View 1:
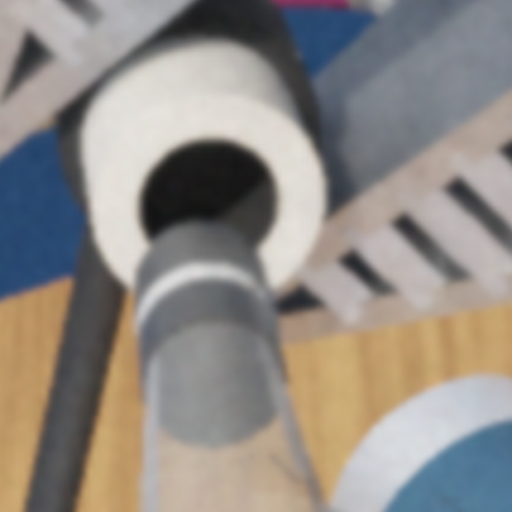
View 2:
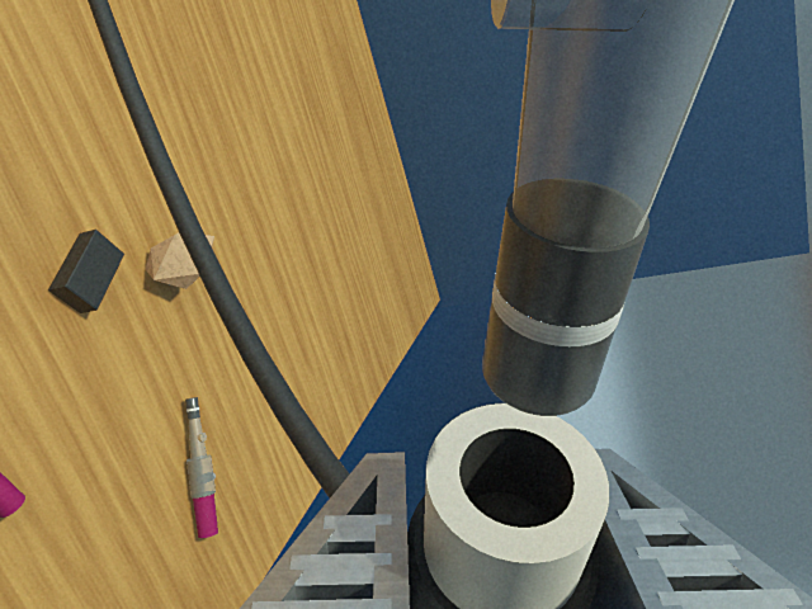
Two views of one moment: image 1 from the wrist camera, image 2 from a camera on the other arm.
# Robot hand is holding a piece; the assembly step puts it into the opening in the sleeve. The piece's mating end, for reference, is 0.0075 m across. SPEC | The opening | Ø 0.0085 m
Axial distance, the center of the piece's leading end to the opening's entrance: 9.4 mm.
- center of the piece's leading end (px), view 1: [200, 282]
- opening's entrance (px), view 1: [208, 205]
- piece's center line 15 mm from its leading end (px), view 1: [217, 406]
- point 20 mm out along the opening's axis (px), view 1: [249, 354]
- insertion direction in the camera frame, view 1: [-0.03, -0.51, 0.86]
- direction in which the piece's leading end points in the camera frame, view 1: [0.02, -0.51, 0.86]
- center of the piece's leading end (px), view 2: [537, 374]
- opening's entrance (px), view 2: [516, 474]
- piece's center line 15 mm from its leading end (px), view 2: [587, 167]
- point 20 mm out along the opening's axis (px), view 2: [561, 260]
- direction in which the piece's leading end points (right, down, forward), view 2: [-0.03, 0.77, 0.64]
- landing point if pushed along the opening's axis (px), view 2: [520, 457]
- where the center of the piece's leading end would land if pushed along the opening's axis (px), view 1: [183, 217]
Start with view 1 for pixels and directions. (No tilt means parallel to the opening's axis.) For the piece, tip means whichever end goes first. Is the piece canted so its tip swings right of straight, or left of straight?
Right
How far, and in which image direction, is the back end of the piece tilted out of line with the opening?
2° to the left
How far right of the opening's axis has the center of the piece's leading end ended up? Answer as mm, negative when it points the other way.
-2
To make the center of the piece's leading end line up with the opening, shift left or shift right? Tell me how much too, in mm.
2 mm right
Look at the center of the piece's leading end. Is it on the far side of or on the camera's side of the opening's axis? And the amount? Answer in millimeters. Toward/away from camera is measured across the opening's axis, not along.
0 mm
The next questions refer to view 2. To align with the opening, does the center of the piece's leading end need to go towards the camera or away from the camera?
towards
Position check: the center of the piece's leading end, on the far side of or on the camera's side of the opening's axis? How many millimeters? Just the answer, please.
2 mm to the far side
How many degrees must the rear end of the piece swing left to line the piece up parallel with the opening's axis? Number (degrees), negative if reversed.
1
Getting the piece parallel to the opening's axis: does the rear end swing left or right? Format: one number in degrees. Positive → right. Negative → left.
-1
